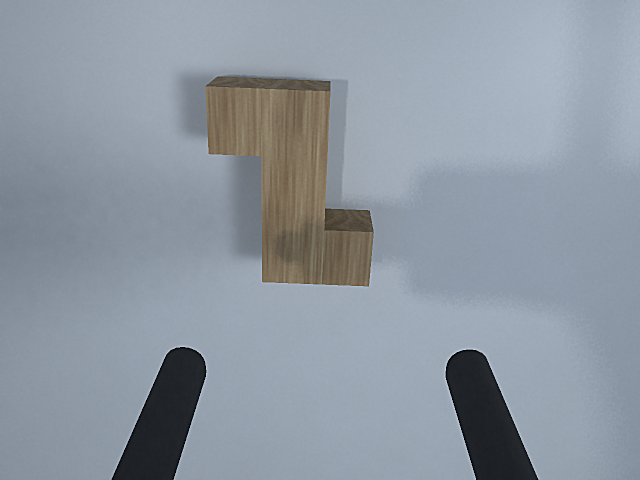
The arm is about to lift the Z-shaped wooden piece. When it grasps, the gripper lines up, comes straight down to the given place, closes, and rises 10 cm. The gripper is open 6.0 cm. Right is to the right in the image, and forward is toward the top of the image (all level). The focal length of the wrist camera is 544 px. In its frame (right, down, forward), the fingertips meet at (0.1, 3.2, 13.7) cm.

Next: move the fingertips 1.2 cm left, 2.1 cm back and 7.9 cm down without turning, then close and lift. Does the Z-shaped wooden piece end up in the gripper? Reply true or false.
false

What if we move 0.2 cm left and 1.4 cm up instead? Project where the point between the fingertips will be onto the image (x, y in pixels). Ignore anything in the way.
(316, 402)

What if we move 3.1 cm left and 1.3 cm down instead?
(213, 333)

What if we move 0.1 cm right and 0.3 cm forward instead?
(328, 354)

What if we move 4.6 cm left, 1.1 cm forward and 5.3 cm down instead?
(187, 238)
